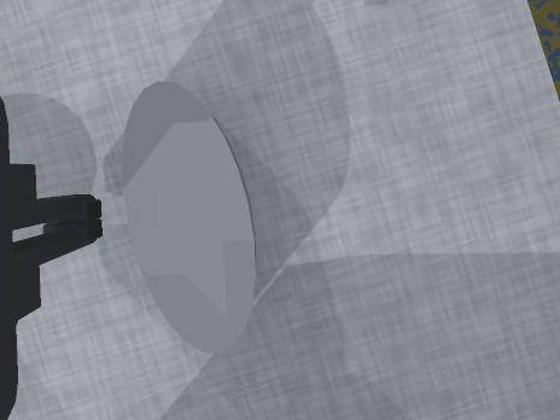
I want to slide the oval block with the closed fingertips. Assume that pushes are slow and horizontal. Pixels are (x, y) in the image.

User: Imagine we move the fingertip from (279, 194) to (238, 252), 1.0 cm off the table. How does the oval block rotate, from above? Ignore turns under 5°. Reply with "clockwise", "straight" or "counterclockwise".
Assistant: clockwise

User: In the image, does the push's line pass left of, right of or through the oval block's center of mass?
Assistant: Right of it

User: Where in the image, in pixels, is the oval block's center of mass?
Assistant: (194, 213)

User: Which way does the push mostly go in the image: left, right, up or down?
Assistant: down
